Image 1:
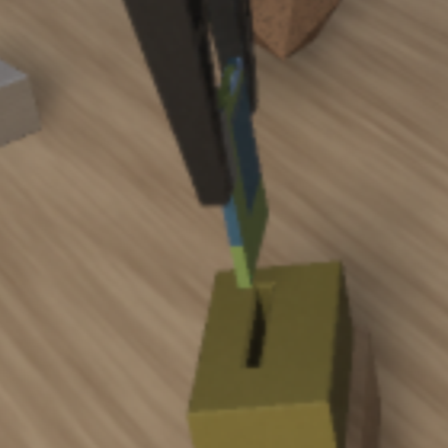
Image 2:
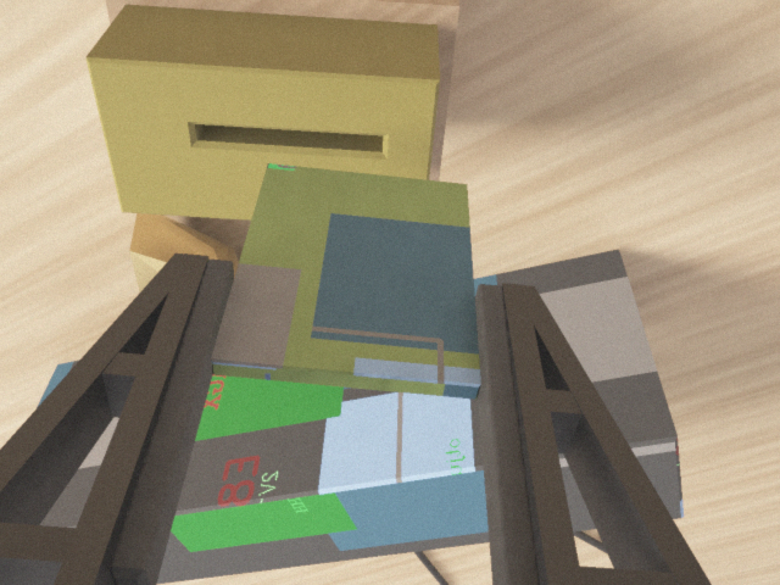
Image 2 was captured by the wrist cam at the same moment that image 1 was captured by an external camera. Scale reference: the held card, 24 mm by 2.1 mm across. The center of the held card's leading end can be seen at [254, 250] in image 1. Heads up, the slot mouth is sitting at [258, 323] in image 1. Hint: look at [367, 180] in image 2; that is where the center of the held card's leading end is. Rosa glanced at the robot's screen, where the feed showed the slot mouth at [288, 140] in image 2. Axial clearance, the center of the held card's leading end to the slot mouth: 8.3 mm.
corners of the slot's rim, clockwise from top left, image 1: [258, 285], [271, 284], [259, 364], [244, 366]
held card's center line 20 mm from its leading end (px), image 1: [235, 152]
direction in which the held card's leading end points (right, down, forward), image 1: [0.06, 0.82, 0.57]
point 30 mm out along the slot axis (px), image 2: [249, 298]
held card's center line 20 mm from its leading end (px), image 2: [355, 290]
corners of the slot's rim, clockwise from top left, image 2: [193, 126], [383, 138], [382, 154], [195, 143]
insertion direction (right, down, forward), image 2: [0.03, -0.67, 0.74]
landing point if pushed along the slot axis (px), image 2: [370, 143]
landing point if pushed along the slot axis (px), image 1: [262, 290]

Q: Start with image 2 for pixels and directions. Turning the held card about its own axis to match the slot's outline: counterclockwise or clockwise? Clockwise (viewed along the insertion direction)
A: counterclockwise

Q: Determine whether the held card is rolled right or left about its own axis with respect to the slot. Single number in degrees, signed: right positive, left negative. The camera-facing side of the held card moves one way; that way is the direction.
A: 3

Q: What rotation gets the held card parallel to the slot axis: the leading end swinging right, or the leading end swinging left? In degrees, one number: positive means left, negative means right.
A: 0

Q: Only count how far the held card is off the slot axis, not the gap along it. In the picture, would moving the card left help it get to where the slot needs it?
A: Yes

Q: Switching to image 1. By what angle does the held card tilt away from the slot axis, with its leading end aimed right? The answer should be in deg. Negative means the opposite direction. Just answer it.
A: 0

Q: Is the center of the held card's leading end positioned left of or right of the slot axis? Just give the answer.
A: right

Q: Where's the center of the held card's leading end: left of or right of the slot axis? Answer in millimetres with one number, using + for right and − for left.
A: 1.7
